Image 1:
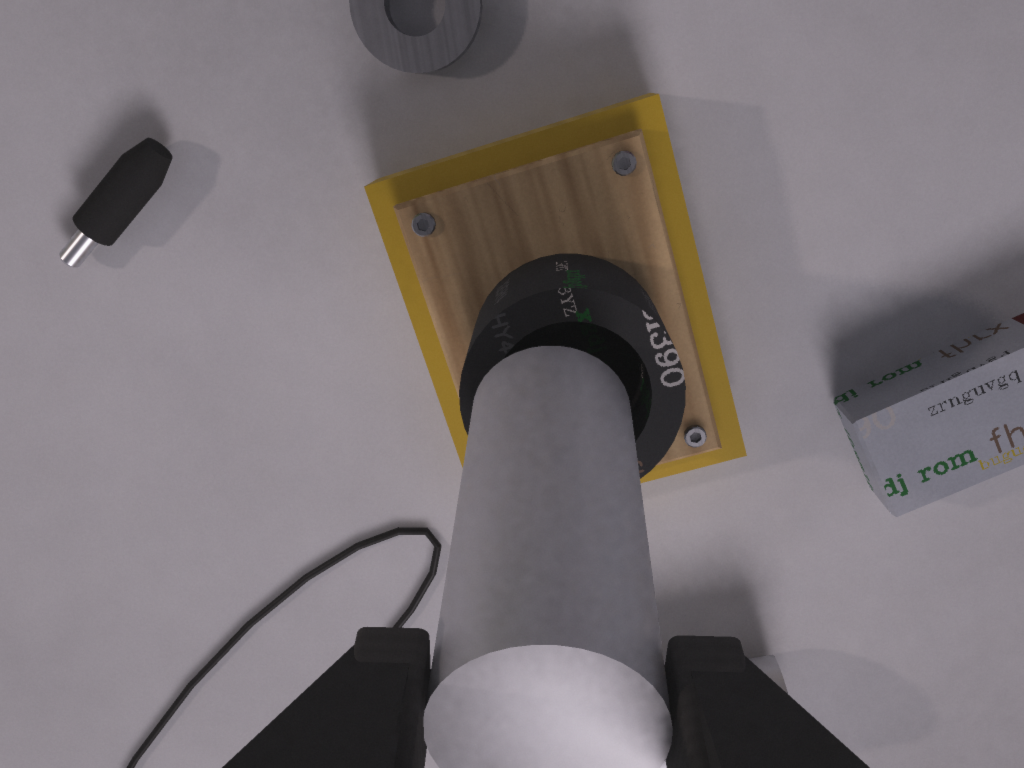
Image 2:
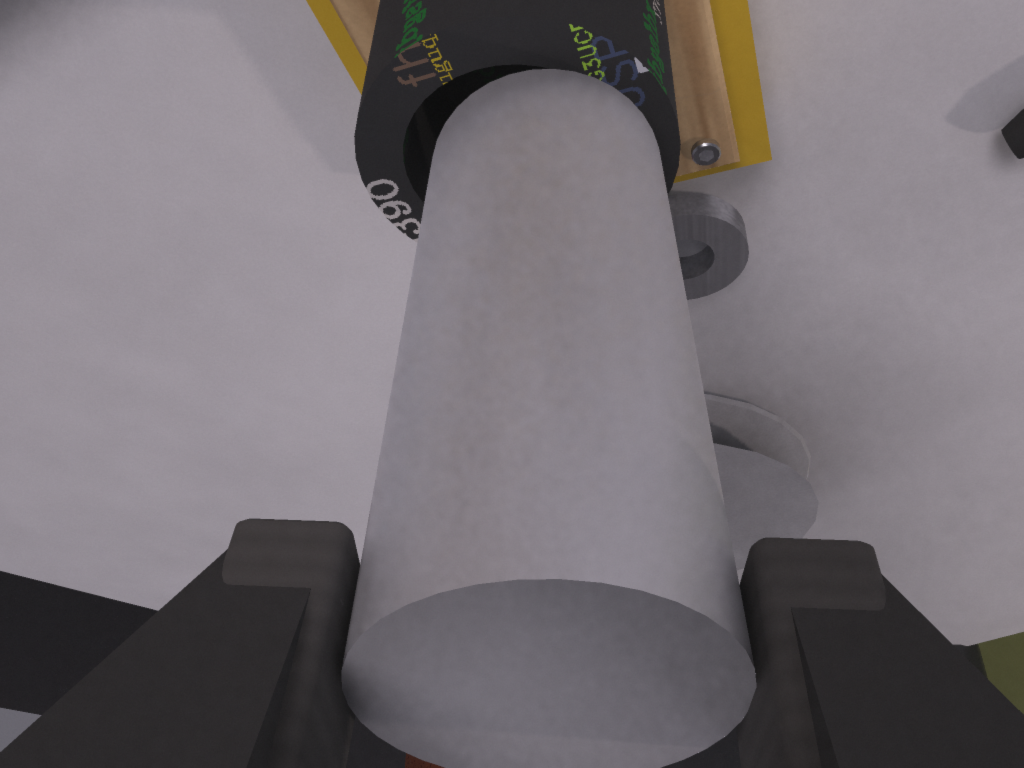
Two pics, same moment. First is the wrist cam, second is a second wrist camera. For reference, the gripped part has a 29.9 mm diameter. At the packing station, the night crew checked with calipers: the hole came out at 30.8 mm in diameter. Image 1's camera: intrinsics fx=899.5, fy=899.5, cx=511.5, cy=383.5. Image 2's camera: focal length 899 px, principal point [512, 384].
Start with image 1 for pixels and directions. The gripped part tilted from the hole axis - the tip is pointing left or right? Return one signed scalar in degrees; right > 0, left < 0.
1

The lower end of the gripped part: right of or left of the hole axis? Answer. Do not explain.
Left

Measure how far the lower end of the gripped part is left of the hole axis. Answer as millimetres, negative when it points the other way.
4

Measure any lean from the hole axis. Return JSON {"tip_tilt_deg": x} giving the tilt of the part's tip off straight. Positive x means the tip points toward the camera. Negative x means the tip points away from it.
{"tip_tilt_deg": 11}

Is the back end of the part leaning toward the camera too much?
No

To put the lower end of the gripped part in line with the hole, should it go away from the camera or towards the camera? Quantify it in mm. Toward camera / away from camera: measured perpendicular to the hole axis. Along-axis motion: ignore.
1 mm towards

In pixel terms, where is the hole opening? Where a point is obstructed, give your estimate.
[571, 398]

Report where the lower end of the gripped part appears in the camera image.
[551, 415]

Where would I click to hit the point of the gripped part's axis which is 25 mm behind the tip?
[550, 496]

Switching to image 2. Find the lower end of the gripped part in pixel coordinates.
[545, 179]

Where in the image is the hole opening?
[516, 162]

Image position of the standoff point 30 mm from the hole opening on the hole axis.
[510, 337]

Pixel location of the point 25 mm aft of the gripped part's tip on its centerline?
[546, 298]

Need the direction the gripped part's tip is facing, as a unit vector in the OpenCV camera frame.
[0.03, -0.69, 0.72]

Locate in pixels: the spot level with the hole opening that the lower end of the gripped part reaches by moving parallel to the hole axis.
[546, 152]

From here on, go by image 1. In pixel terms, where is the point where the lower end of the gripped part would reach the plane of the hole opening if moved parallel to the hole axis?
[551, 406]
